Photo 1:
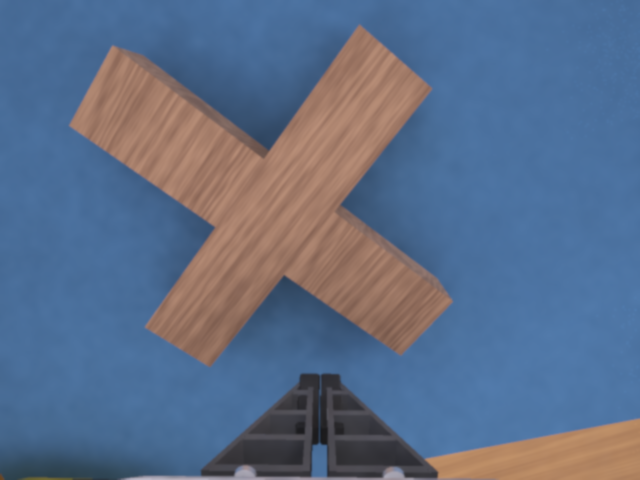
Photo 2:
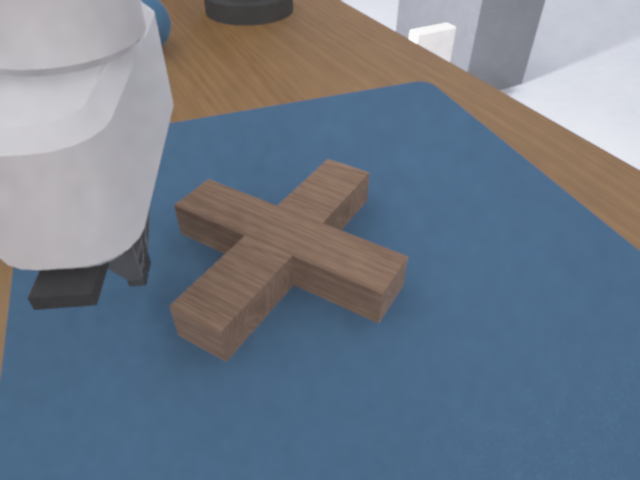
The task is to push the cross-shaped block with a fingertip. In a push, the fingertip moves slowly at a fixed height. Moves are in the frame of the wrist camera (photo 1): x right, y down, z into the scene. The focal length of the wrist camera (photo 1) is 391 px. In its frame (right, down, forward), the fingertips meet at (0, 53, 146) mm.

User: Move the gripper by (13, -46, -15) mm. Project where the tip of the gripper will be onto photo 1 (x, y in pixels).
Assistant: (358, 260)

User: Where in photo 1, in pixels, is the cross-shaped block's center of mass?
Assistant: (277, 212)

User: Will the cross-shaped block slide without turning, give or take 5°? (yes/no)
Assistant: no
